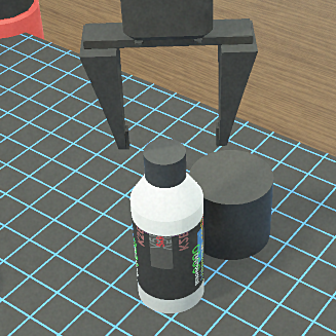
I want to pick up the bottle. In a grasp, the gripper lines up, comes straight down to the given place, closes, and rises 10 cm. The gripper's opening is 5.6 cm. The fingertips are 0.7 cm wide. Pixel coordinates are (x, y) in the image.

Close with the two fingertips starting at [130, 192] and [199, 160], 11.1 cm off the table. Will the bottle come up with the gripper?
Yes.
